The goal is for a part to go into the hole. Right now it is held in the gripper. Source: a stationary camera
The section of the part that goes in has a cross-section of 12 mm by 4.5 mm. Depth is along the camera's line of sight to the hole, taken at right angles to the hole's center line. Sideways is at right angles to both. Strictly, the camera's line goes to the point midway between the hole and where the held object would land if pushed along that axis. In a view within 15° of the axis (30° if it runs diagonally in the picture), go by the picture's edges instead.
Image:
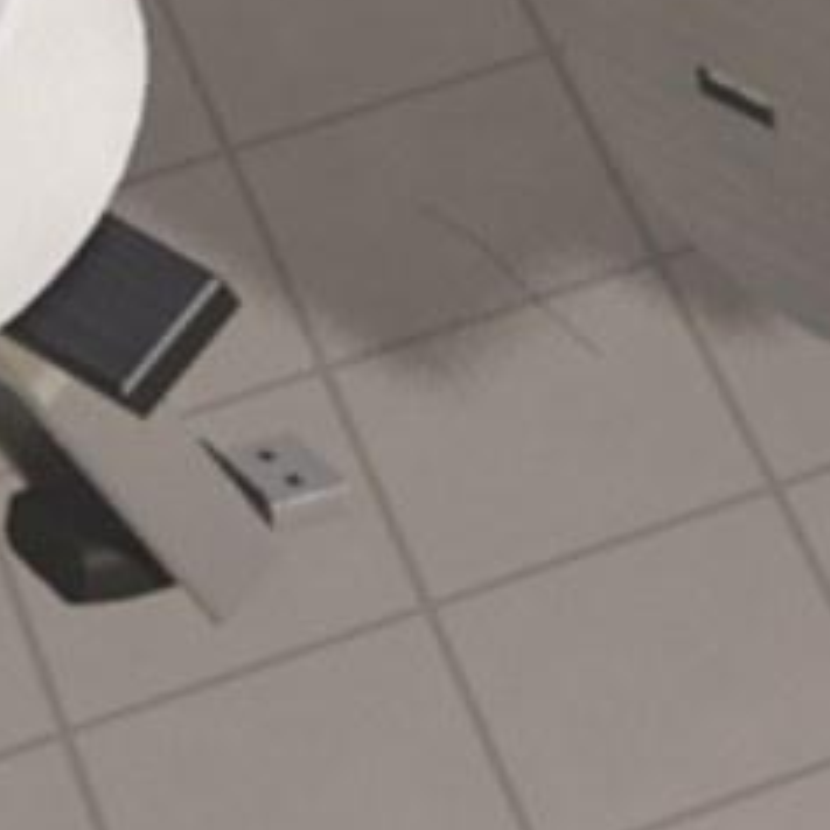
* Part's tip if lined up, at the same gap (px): [316, 455]

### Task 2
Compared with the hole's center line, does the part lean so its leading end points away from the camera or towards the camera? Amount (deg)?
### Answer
11 deg away

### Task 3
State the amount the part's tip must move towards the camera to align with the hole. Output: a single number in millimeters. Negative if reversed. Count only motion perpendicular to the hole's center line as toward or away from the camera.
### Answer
2.5

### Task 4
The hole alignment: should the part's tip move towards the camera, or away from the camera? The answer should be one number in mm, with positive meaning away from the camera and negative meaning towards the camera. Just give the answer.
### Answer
-2.5
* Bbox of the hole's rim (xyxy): [695, 63, 776, 131]
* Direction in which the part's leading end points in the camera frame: [0.65, -0.15, 0.74]
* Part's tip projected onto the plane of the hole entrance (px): [737, 115]
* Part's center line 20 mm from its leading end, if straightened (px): [190, 583]
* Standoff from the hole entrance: 71.0 mm

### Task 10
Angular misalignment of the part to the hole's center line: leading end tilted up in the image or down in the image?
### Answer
Down
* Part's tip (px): [319, 473]
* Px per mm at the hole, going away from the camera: 4.2
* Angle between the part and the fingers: 51 deg
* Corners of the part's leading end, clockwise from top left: [292, 429], [353, 484], [347, 517], [285, 462]
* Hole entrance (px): [735, 97]
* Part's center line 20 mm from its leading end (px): [167, 515]
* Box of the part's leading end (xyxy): [285, 429, 353, 517]
